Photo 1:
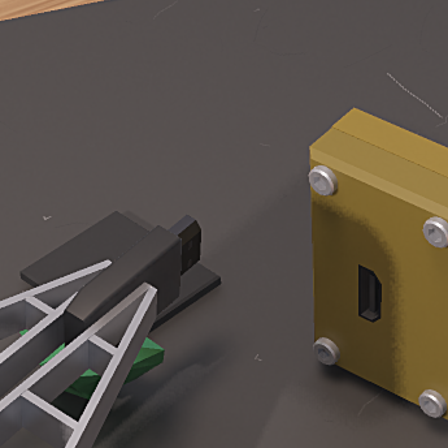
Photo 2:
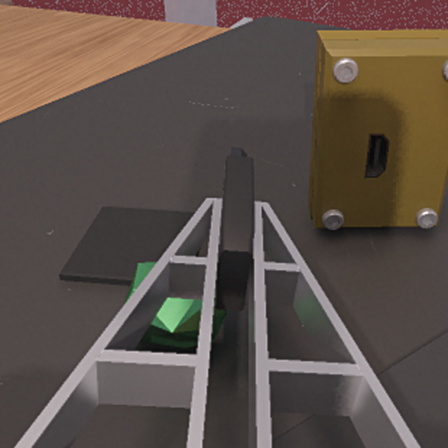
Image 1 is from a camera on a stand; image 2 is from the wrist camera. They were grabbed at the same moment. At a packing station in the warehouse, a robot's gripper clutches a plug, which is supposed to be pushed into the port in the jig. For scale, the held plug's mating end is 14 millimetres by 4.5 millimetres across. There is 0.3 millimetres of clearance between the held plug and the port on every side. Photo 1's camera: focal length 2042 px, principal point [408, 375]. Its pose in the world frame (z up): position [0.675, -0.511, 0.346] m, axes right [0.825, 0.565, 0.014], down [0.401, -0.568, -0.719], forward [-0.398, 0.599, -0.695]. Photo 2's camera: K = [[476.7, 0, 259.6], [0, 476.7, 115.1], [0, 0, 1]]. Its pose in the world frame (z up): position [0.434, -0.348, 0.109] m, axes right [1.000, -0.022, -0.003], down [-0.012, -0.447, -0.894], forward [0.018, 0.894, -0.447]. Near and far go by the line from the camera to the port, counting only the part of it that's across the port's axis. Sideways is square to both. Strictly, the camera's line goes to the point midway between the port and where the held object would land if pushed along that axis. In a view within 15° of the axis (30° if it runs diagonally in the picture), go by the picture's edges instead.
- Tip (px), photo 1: [193, 239]
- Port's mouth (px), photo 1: [370, 295]
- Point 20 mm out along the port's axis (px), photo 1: [318, 344]
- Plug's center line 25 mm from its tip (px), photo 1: [124, 298]
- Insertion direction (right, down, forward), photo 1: [0.57, -0.57, 0.60]
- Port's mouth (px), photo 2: [377, 156]
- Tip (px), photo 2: [237, 168]
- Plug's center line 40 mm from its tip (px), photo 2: [233, 273]
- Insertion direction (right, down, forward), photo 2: [-0.02, -0.45, 0.89]
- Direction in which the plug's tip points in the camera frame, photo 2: [-0.02, -0.45, 0.89]
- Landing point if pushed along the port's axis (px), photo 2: [238, 148]
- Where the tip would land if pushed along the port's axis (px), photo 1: [223, 215]
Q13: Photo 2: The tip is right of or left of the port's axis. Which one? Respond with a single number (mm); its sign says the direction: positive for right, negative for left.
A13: -40.9
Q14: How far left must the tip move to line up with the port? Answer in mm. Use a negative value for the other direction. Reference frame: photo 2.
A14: -40.9
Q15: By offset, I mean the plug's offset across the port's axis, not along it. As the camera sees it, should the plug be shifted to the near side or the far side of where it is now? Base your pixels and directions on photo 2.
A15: the far side
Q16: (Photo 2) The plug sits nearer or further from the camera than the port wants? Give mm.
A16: Nearer, 12.9 mm.
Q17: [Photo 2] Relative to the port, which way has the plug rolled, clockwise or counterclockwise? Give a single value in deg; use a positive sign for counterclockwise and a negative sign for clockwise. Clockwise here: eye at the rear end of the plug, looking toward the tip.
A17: -7
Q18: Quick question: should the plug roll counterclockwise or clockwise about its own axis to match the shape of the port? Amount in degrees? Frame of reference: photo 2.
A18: Counterclockwise, 7 degrees
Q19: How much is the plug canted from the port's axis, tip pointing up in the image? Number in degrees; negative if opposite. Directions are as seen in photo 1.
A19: 0
